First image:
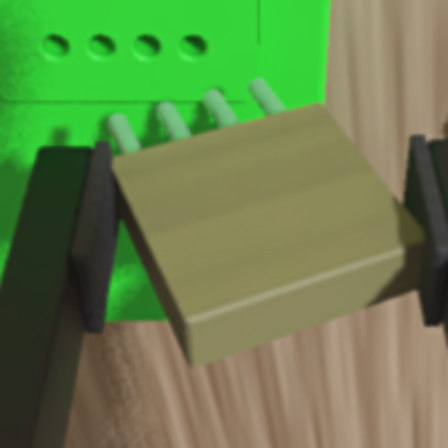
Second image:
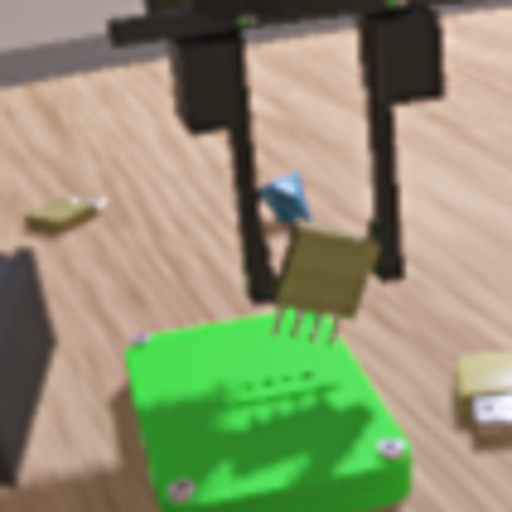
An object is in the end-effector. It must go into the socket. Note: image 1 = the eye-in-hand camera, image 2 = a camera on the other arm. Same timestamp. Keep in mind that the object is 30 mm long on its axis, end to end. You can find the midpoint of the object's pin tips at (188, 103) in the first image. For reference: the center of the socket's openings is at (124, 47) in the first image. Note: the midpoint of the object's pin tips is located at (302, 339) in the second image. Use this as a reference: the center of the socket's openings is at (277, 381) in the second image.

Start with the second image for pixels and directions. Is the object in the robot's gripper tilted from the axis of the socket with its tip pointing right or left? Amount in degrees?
22° left

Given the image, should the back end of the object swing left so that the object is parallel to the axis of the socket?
yes

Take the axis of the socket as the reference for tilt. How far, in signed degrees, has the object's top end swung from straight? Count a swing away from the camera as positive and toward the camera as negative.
+3°

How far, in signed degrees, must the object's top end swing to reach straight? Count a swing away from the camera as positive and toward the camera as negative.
-3°

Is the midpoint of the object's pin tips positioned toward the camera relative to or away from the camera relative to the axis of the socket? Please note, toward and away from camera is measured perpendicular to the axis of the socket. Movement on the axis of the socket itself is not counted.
away

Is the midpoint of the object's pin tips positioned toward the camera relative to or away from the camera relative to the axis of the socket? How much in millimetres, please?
1 mm away

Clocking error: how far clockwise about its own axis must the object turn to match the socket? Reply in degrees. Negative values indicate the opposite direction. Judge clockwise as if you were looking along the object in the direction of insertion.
1

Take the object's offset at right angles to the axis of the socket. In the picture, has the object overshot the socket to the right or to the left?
It has overshot to the right.

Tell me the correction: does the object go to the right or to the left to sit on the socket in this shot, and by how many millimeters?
To the left, 8 millimeters
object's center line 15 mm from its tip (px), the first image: (243, 193)
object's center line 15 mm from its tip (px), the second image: (320, 285)
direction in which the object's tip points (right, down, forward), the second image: [-0.32, 0.91, 0.28]
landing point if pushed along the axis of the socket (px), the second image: (306, 376)
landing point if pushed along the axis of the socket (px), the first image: (192, 49)

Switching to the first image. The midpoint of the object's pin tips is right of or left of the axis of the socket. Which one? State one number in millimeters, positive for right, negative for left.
8

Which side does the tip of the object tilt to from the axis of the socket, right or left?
left

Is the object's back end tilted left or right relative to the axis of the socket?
right
